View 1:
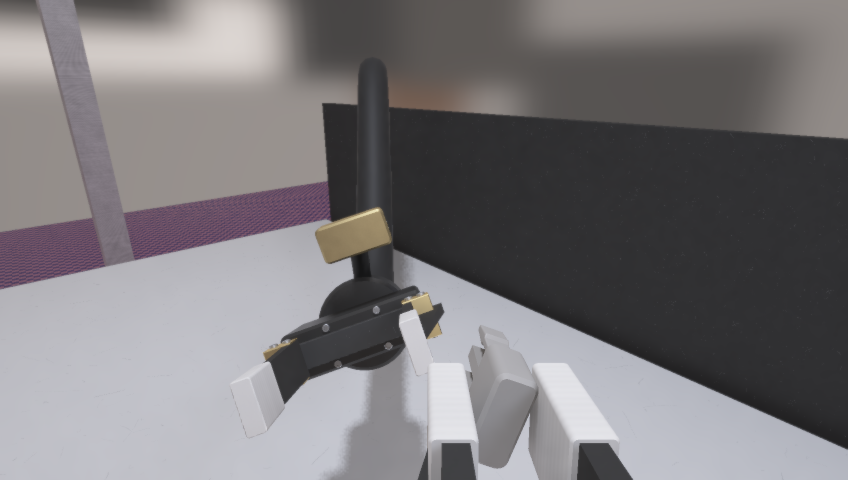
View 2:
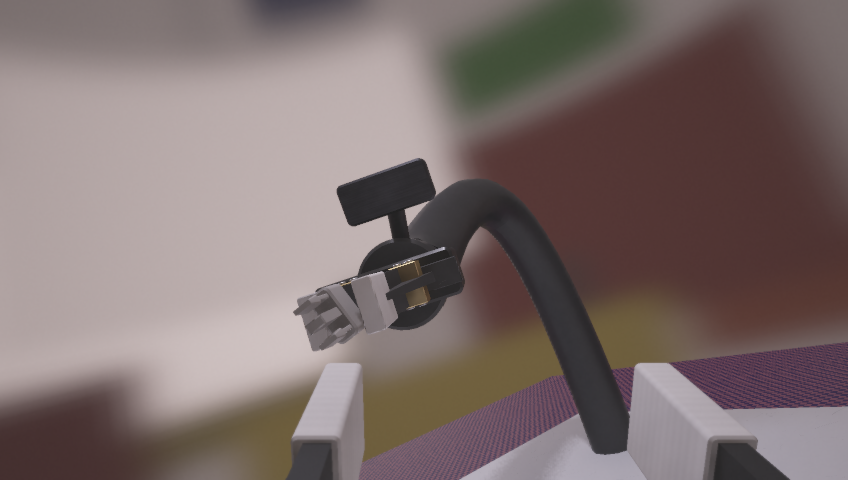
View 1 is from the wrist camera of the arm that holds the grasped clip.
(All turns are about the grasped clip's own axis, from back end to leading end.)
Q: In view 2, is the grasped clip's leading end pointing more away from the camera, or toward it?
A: Toward
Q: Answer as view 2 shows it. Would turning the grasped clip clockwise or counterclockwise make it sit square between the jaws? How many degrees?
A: Clockwise, 20°
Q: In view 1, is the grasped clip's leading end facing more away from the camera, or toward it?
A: Away
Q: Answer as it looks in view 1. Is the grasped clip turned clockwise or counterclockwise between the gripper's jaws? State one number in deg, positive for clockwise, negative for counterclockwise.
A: 20
